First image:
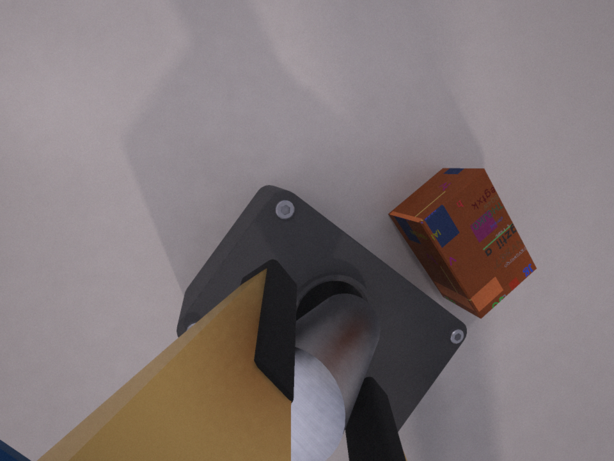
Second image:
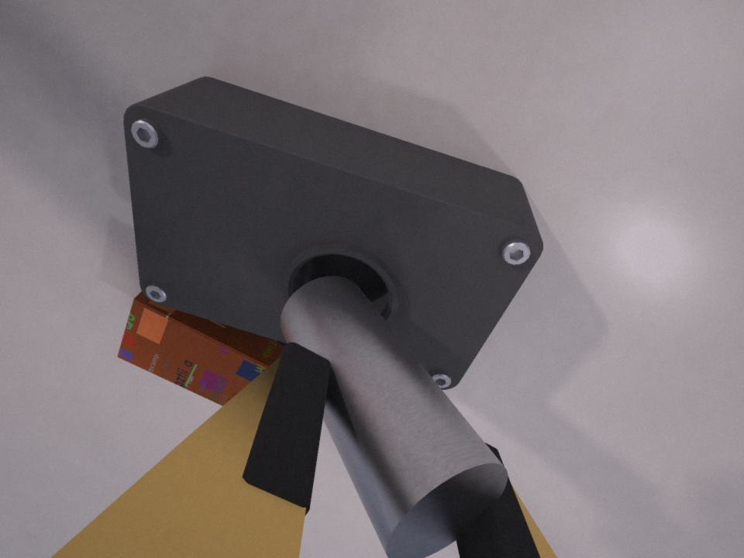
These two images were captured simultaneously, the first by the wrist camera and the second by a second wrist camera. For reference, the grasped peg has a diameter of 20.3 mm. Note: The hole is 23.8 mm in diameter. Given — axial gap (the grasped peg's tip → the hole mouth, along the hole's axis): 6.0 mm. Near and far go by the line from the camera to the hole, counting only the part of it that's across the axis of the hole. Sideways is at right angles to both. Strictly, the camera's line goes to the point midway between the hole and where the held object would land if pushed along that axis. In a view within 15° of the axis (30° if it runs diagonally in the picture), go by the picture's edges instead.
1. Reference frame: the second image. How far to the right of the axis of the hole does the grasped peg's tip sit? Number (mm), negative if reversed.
-2.2

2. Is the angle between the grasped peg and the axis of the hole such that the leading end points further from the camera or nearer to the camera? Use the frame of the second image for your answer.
further

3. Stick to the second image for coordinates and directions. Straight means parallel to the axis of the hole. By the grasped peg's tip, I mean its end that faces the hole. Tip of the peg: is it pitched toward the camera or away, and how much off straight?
Away, 14°

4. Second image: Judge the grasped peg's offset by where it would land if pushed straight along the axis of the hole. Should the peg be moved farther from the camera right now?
No

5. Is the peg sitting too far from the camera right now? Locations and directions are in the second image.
Yes
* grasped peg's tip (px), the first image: [346, 327]
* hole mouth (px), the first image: [332, 317]
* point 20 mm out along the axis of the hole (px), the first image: [357, 349]
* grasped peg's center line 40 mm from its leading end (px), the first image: [303, 381]
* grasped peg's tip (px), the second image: [323, 314]
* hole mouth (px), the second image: [339, 298]
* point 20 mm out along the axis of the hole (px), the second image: [318, 359]
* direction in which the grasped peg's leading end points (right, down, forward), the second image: [-0.44, -0.50, 0.75]
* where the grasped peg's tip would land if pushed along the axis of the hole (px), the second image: [329, 298]
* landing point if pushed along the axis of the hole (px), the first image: [339, 318]

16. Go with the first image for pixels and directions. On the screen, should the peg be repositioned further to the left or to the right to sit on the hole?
It should be repositioned further to the left.

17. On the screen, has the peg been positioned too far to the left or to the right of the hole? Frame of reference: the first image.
It has been positioned too far to the right.
